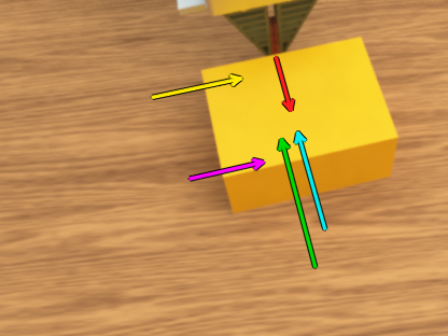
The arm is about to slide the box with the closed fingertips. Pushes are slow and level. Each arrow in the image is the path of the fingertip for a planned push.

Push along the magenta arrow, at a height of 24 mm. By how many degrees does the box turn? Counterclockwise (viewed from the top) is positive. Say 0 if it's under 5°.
14
